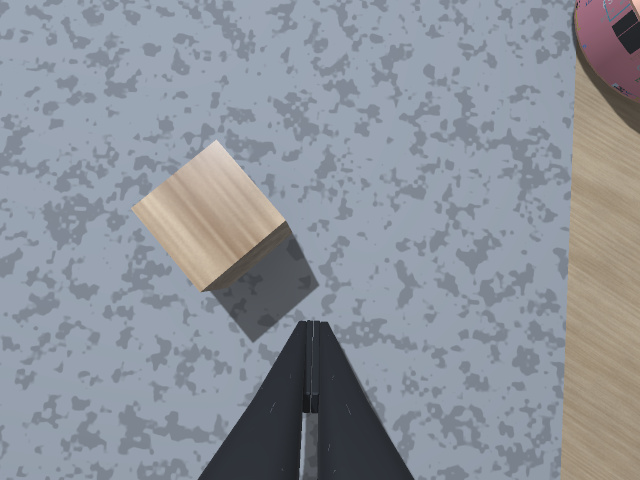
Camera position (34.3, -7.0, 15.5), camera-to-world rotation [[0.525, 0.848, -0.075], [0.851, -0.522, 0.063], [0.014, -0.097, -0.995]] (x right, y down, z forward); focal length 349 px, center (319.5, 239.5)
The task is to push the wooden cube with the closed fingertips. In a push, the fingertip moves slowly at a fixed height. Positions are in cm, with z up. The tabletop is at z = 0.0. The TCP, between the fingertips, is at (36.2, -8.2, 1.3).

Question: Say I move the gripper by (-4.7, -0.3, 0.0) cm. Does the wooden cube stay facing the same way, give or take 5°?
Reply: No

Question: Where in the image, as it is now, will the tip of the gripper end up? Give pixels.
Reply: (247, 232)

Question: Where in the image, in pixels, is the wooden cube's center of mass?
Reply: (222, 222)

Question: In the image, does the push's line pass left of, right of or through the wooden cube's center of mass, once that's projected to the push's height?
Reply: Right of it
